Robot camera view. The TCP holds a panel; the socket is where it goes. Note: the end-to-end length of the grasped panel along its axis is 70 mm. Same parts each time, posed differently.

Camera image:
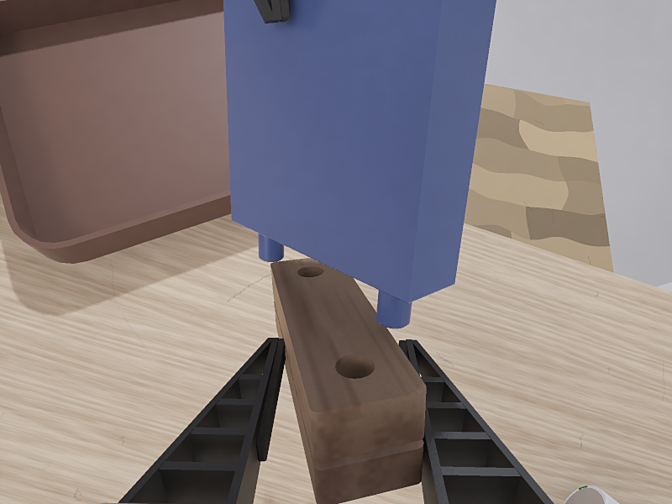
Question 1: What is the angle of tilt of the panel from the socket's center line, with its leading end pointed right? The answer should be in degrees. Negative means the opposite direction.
-4
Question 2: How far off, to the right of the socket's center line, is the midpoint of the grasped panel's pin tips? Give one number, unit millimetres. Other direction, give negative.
-1.0
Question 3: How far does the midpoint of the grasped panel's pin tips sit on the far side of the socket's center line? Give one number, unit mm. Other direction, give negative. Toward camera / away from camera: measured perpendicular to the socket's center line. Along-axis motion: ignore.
6.9
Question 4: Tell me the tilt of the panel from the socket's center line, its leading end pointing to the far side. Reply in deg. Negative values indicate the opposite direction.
-1
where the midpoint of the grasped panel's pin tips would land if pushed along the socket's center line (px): (323, 296)
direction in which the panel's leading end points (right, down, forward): [-0.05, 0.94, 0.34]

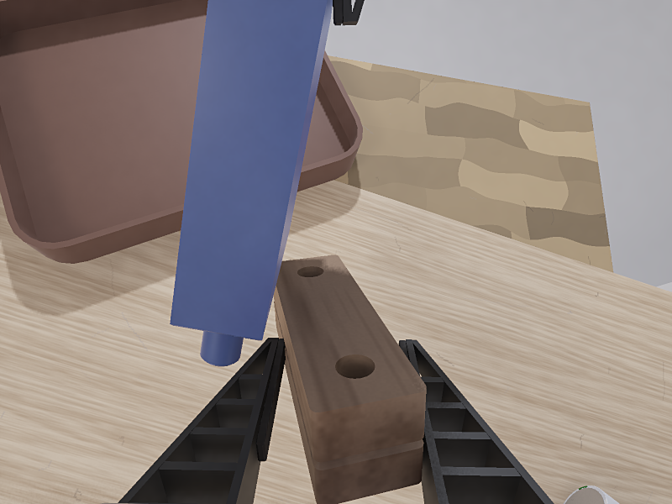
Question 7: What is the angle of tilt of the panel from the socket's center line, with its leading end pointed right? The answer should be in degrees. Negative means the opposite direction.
-15
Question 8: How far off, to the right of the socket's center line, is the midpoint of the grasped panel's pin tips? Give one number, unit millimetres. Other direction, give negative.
-20.5
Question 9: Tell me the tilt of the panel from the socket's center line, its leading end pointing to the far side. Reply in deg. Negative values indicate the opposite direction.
-1
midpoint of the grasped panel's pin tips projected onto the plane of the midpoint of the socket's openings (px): (242, 314)
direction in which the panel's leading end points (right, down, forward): [-0.22, 0.93, 0.30]

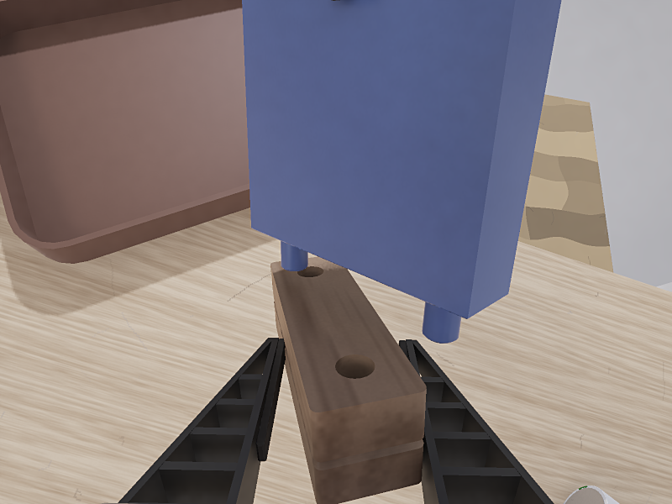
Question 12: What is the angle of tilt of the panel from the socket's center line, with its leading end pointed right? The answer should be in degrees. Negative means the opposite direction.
-3
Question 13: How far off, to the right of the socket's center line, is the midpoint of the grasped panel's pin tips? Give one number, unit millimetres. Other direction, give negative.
6.9
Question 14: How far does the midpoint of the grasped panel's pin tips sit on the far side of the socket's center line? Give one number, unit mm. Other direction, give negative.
-0.3
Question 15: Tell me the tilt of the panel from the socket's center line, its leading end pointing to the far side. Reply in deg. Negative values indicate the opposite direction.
-1
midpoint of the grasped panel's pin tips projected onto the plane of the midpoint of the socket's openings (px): (356, 309)
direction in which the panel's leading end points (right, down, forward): [-0.03, 0.94, 0.35]

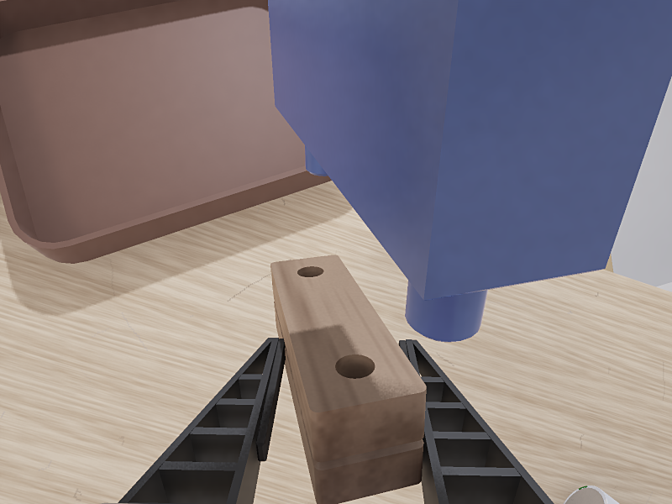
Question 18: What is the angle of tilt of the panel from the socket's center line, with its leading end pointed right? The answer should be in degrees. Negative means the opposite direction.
-2
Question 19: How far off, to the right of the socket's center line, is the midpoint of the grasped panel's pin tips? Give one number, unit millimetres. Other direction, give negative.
7.2
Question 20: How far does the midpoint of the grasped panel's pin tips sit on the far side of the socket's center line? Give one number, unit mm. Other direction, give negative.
-34.0
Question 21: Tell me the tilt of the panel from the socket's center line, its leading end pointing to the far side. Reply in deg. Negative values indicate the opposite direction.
8
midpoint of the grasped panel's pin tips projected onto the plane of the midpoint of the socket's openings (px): (367, 405)
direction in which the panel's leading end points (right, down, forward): [0.00, 0.87, 0.49]

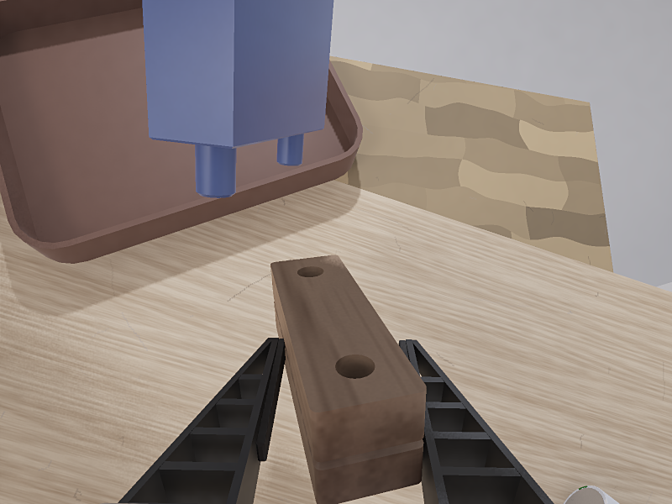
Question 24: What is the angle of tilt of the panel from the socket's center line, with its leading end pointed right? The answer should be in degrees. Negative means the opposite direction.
-7
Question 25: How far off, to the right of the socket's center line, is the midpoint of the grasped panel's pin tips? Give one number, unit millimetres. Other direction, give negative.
-14.0
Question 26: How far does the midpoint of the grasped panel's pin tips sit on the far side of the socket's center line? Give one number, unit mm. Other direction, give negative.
12.4
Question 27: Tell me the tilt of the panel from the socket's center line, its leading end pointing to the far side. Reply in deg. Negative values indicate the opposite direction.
-2
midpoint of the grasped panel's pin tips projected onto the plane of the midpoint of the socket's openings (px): (271, 291)
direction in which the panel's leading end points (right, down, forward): [-0.09, 0.94, 0.32]

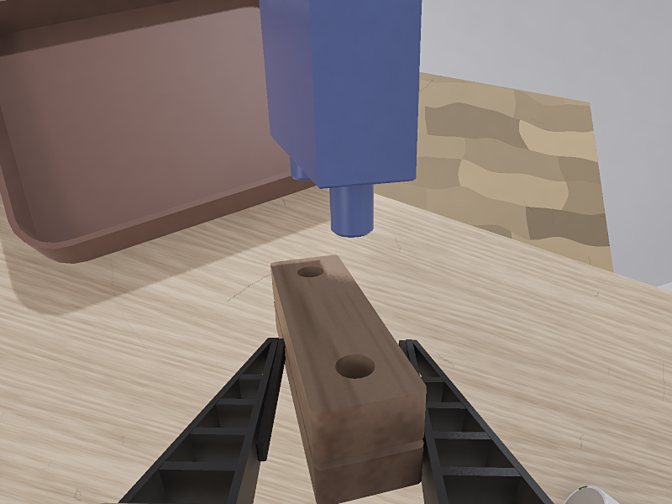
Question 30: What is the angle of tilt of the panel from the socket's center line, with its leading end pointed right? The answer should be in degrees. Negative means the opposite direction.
0
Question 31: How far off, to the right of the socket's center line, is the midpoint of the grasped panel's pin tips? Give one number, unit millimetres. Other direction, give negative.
0.0
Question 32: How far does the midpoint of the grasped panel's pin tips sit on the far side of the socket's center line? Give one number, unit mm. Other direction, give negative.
0.0
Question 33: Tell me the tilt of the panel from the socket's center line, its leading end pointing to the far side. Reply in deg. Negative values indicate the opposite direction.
0
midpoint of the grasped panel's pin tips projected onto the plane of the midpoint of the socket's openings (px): (328, 309)
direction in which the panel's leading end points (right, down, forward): [0.03, 0.93, 0.36]

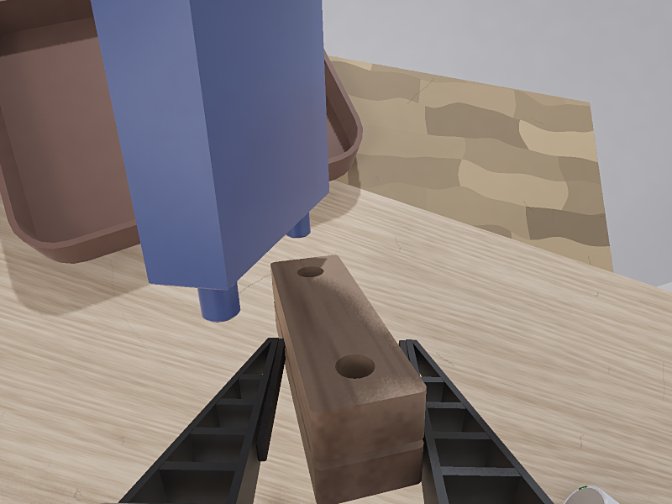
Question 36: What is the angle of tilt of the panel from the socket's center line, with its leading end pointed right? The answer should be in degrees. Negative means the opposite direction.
0
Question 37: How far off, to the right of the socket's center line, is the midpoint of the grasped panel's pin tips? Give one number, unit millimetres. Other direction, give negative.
-13.9
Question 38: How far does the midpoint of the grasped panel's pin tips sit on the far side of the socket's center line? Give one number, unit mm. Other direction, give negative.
5.3
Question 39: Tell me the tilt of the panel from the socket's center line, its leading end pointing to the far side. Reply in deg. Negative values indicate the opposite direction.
0
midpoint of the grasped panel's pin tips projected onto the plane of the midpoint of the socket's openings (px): (271, 304)
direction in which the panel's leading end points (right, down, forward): [0.03, 0.93, 0.36]

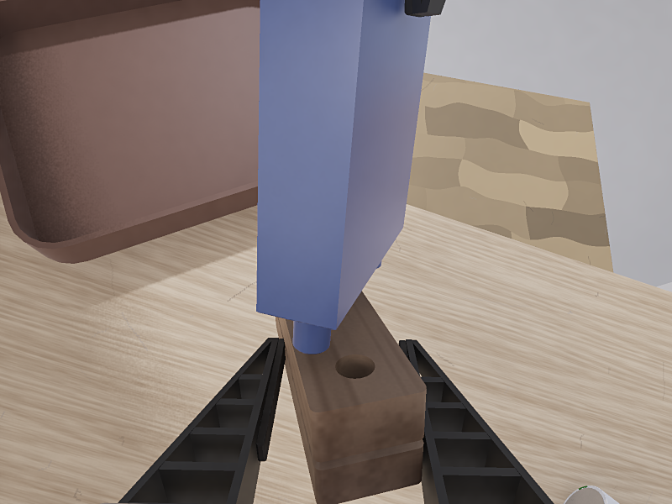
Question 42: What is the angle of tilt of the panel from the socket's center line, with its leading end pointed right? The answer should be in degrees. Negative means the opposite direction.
-6
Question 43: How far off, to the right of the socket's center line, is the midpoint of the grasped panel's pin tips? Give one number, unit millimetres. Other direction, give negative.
4.3
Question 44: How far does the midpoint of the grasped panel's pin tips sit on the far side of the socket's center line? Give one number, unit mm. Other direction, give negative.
2.5
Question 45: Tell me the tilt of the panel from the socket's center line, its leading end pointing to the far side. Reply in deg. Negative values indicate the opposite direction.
-1
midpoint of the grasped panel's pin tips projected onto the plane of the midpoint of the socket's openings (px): (345, 304)
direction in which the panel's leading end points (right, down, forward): [-0.08, 0.94, 0.34]
